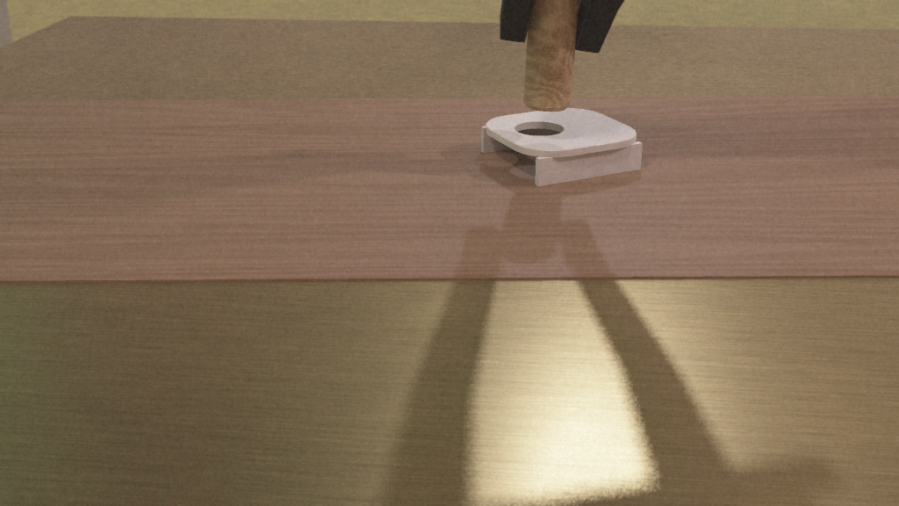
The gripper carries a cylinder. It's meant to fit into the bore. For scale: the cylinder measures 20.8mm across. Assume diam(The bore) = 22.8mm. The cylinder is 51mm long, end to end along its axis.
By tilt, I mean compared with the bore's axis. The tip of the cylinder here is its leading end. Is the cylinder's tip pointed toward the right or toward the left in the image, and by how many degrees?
Toward the left, 2°

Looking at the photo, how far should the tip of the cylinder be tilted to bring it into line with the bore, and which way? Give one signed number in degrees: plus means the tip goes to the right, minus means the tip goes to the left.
2°

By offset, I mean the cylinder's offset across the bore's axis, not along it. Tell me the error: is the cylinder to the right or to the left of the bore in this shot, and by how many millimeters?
To the right, 3.0 millimeters

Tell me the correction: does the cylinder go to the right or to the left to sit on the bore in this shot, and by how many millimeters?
To the left, 3.0 millimeters

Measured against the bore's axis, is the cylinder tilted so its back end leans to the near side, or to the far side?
Far side

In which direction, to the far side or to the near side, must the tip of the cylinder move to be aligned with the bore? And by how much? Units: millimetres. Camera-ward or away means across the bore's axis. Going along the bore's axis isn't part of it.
15.2 mm to the far side

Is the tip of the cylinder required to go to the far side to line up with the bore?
Yes
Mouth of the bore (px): [539, 128]
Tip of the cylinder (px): [546, 107]
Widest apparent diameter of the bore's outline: 50 px
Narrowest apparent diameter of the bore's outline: 14 px
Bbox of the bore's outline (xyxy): [514, 121, 564, 135]
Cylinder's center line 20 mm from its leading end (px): [549, 61]
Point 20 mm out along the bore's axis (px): [540, 85]
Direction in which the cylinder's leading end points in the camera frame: [-0.04, 0.94, 0.34]

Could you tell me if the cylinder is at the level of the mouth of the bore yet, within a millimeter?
No
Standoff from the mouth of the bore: 14.1 mm
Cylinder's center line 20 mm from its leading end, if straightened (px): [548, 62]
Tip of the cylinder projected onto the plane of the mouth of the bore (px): [545, 138]
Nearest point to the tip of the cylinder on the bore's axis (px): [540, 98]
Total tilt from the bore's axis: 4 degrees
